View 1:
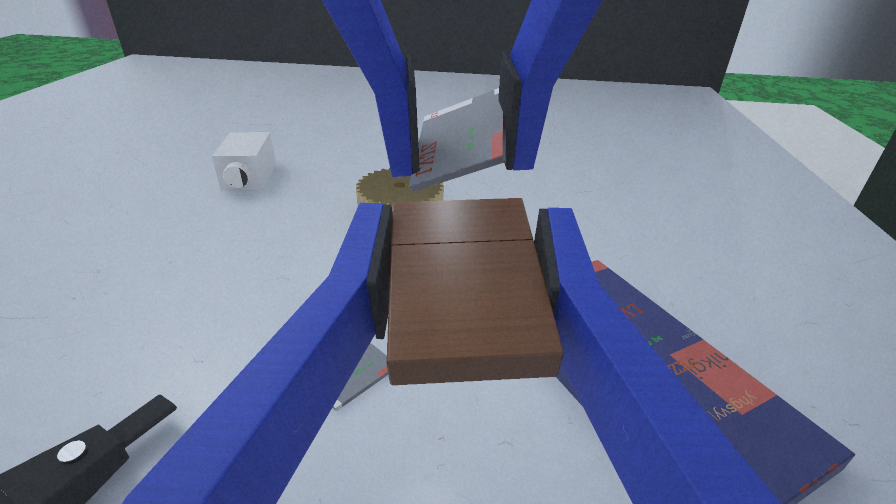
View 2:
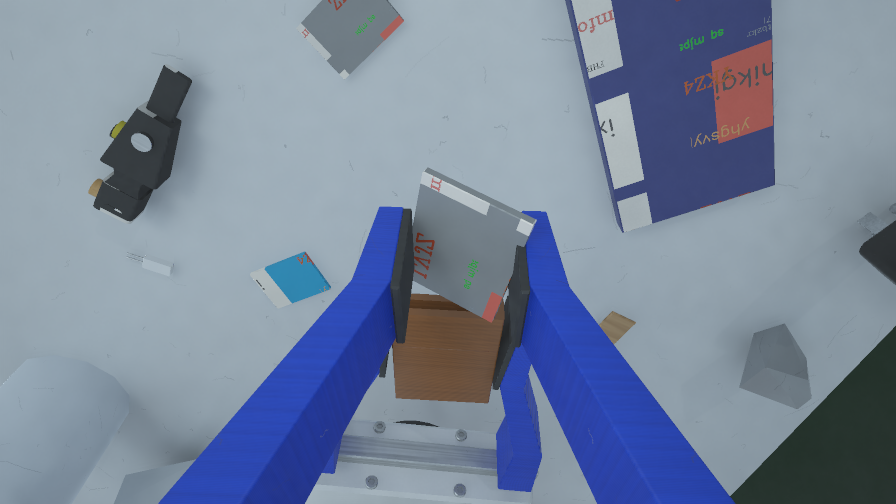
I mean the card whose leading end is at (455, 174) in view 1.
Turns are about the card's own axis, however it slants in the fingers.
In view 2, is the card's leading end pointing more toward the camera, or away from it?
Away

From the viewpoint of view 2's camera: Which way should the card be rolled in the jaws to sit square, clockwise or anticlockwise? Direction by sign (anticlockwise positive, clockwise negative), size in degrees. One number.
25

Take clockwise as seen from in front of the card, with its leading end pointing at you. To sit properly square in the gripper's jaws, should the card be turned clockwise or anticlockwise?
Clockwise
